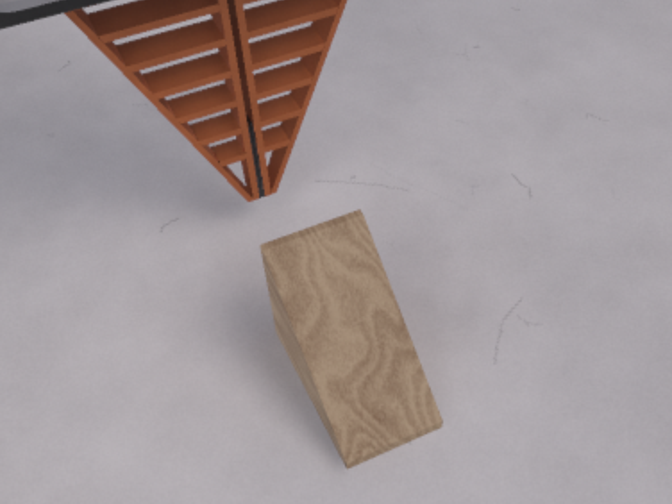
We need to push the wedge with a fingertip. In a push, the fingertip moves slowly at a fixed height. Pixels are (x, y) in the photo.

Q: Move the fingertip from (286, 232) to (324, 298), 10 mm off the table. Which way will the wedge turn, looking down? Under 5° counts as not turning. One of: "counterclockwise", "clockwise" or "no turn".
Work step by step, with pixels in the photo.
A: In the photo, it goes mostly down.
The center of mass is at (343, 332).
The push's line passes through the center of mass.
Pushing down, through the center of mass, slides it with almost no turn.
Answer: no turn
